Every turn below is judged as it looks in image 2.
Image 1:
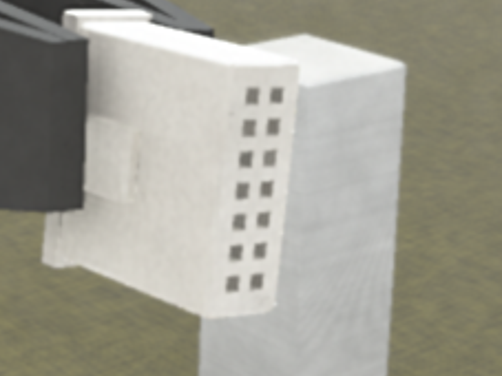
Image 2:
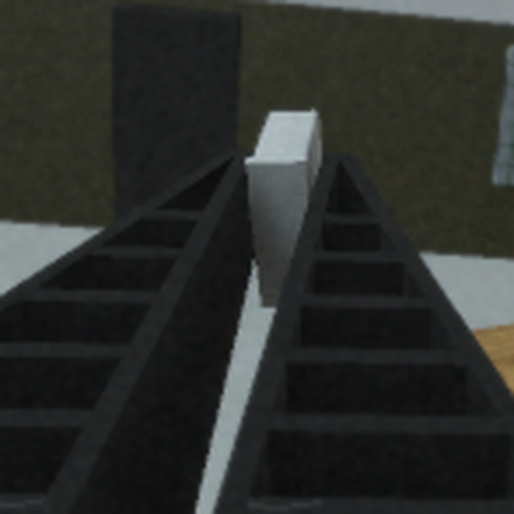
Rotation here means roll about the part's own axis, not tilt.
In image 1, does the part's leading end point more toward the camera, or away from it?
toward
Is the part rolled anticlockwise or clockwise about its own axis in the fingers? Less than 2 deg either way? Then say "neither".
anticlockwise
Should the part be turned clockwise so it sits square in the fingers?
yes
